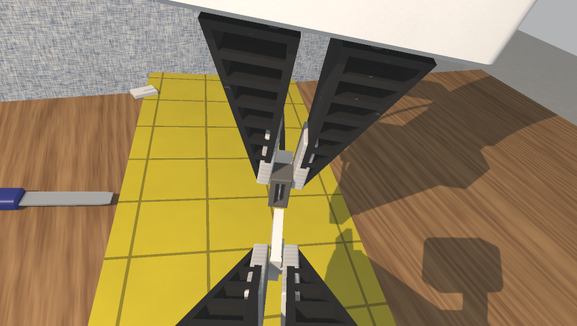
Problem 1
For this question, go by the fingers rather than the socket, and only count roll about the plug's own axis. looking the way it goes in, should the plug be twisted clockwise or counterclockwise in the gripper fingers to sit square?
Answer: counterclockwise
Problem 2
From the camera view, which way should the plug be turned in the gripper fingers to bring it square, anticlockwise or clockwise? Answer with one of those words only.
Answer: anticlockwise
